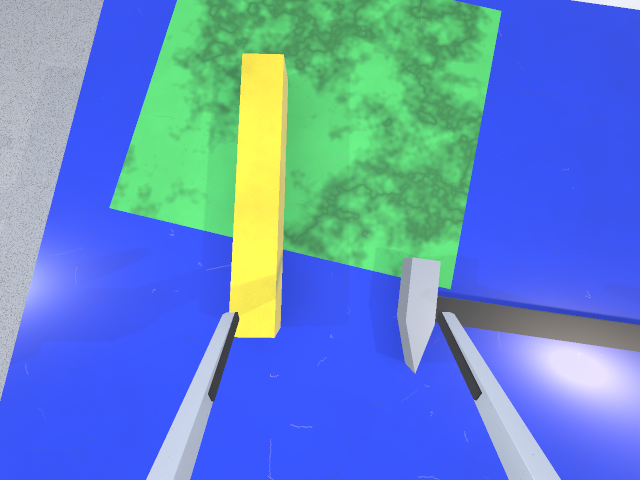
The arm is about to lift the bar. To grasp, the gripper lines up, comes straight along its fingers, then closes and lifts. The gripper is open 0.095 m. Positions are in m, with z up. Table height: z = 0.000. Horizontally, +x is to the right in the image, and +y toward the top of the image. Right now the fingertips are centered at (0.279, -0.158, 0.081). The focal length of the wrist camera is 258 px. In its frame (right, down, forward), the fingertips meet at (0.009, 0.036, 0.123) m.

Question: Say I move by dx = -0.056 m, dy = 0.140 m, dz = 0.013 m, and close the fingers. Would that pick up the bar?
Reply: No

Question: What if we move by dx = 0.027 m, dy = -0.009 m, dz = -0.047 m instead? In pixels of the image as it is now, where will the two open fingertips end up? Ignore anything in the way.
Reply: (301, 315) and (445, 315)

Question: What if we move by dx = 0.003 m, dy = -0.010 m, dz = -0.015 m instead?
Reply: (251, 329) and (430, 329)
